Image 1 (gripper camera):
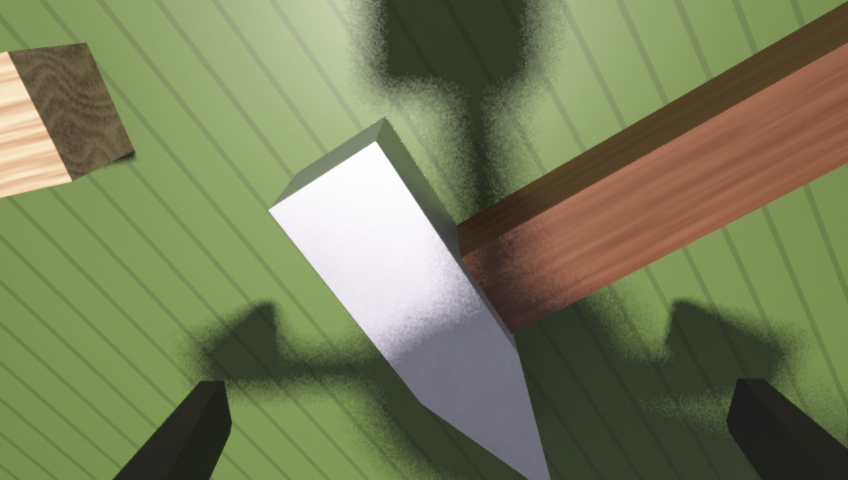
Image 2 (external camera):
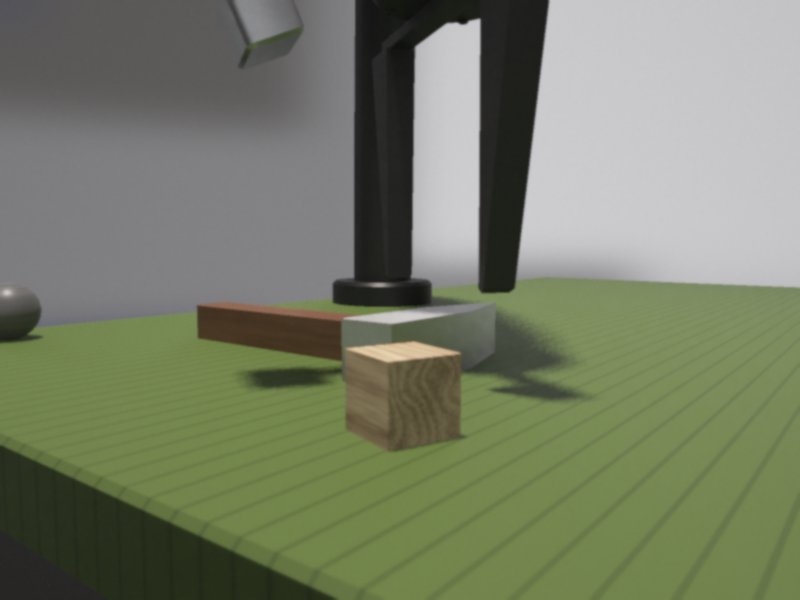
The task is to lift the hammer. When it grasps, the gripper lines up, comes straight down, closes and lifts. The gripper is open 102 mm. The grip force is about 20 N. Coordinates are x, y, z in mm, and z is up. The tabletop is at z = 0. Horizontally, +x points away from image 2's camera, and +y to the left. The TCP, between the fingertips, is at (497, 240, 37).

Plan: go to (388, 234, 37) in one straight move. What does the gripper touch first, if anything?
Nothing
